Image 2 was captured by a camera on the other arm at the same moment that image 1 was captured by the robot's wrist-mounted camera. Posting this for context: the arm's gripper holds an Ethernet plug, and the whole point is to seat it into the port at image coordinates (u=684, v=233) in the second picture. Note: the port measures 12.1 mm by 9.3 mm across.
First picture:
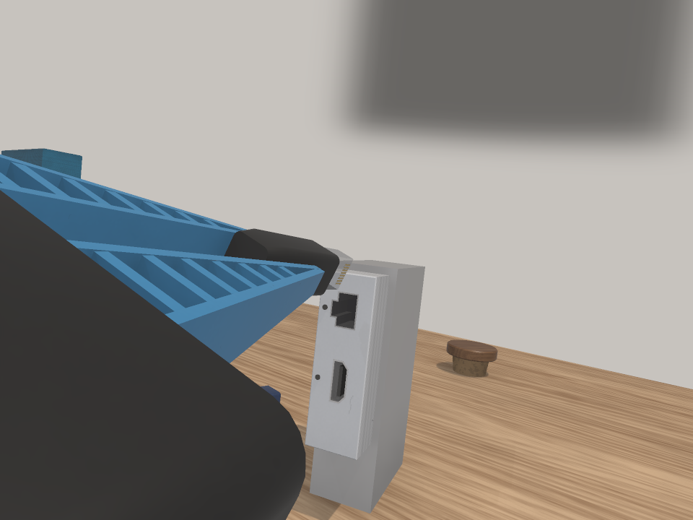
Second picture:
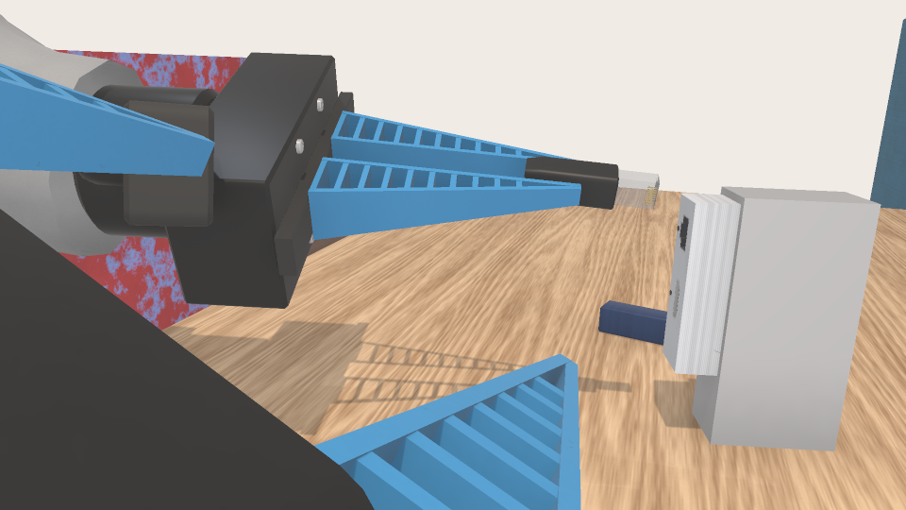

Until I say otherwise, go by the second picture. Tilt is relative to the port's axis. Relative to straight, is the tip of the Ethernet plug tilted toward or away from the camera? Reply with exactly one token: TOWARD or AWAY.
TOWARD
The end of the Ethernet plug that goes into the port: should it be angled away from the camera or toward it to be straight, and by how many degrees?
Away from the camera, 4°
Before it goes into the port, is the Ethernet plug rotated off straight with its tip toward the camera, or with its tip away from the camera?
It's rotated with its tip toward the camera.
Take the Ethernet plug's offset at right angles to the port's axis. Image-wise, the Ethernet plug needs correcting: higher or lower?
Lower
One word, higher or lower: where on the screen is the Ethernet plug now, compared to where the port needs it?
higher
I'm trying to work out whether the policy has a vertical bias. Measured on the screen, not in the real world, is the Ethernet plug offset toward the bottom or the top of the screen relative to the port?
Top
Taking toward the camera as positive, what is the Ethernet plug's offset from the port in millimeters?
3.0 mm
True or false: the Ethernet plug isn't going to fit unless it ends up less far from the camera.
False
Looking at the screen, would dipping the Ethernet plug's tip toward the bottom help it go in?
No
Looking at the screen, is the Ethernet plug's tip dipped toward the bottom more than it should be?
Yes
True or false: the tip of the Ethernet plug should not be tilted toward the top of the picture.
False
